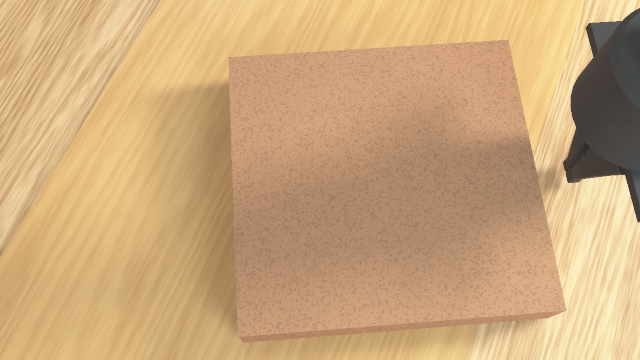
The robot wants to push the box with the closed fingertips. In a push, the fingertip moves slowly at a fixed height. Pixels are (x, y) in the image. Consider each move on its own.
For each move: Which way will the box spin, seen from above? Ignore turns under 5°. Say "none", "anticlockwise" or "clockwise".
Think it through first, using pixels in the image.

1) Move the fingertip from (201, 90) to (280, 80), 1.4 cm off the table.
Center of mass: (382, 183)
Looking along the push, its line passes 8.5 cm left of the center of mass.
Pushing on the left turns it clockwise.
Answer: clockwise

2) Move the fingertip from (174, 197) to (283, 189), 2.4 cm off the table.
Center of mass: (382, 183)
Looking along the push, its line passes 0.2 cm right of the center of mass.
That leaves almost no lever to turn it.
Answer: none

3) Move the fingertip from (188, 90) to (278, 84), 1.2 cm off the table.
Center of mass: (382, 183)
Looking along the push, its line passes 7.9 cm left of the center of mass.
Pushing on the left turns it clockwise.
Answer: clockwise

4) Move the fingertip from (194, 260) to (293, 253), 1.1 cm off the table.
Center of mass: (382, 183)
Looking along the push, its line passes 4.0 cm right of the center of mass.
Pushing on the right turns it counterclockwise.
Answer: anticlockwise

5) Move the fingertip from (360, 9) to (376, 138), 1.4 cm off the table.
Center of mass: (382, 183)
The line of the push goes through the center of mass.
That leaves almost no lever to turn it.
Answer: none
